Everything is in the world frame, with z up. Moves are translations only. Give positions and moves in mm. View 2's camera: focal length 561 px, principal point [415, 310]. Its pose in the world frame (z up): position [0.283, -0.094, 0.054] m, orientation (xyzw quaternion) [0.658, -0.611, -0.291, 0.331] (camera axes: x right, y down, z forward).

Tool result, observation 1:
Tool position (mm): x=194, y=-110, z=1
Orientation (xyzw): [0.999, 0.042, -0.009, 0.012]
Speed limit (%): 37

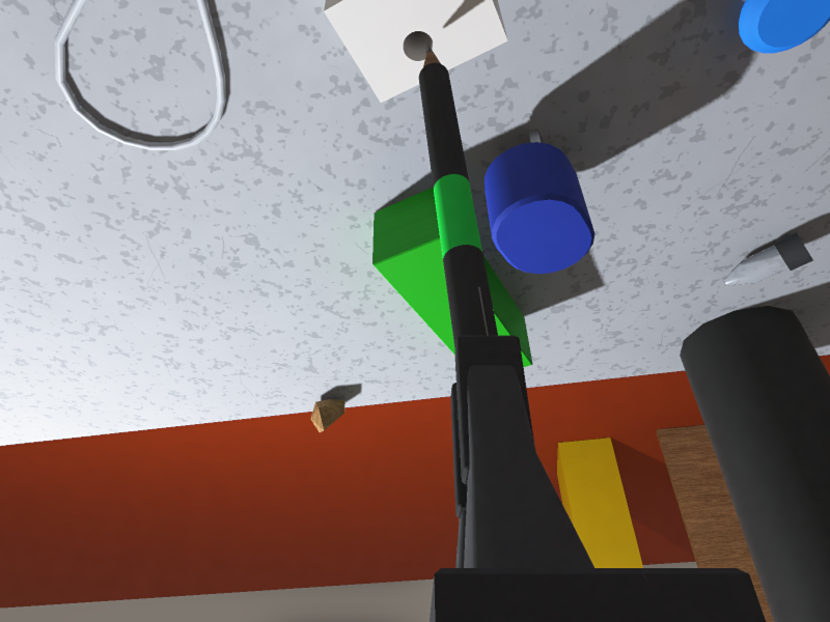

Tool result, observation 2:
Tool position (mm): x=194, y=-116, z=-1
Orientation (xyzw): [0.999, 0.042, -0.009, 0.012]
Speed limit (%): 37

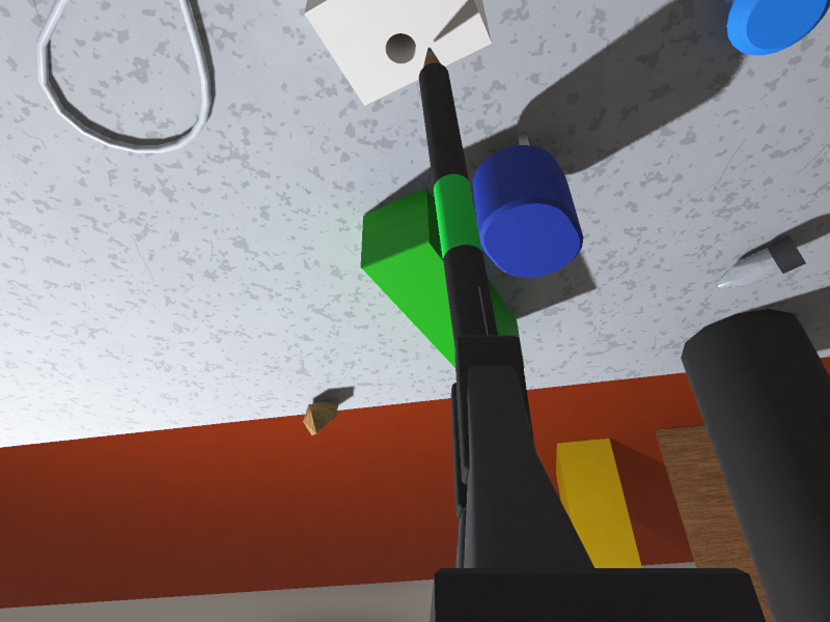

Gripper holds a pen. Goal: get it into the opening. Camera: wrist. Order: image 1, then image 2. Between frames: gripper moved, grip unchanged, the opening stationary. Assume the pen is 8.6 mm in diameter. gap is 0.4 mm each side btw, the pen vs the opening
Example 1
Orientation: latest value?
[0.999, 0.042, -0.009, 0.012]

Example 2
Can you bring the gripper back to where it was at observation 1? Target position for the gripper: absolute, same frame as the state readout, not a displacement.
x=194, y=-110, z=1
